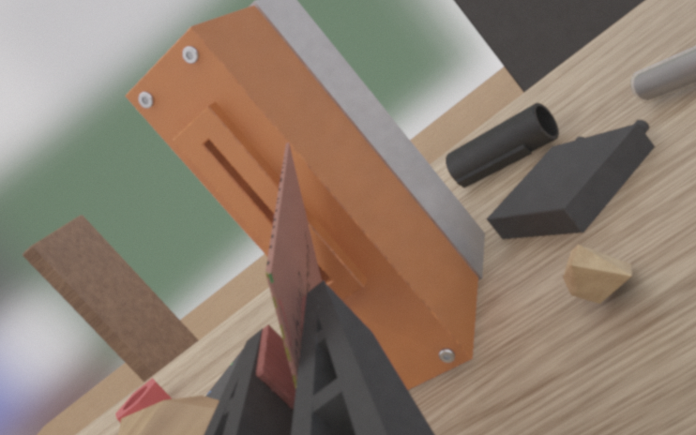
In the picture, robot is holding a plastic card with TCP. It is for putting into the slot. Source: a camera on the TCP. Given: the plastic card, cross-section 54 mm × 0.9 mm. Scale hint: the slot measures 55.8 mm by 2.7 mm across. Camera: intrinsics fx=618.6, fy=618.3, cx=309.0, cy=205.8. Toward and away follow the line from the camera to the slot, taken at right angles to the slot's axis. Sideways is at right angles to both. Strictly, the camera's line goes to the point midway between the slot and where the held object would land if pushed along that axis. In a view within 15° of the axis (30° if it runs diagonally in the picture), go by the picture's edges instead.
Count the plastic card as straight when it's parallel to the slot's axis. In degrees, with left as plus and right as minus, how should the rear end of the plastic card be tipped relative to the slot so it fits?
+10°
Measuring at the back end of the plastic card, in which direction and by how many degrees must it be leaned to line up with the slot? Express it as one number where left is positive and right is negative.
+10°
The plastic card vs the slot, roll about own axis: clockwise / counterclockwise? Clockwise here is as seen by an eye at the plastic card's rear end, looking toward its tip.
Clockwise
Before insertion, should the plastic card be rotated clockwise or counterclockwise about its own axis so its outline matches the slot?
Counterclockwise
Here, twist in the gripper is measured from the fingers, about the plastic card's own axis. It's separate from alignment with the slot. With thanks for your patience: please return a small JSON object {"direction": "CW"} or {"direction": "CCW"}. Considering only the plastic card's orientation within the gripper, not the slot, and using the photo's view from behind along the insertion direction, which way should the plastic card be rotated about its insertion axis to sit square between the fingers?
{"direction": "CCW"}
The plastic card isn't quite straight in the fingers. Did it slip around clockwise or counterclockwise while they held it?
It slipped around clockwise, 29 degrees.
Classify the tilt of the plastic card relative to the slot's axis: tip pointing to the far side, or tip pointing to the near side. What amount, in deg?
14° to the far side
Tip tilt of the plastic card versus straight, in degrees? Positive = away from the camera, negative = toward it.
+14°
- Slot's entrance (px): [268, 214]
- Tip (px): [308, 231]
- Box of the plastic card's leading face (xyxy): [287, 147, 327, 308]
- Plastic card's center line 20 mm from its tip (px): [308, 258]
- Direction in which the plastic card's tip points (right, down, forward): [0.00, -0.32, 0.95]
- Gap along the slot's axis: 1.7 mm
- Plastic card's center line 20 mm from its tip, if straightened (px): [287, 264]
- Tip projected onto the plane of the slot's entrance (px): [310, 228]
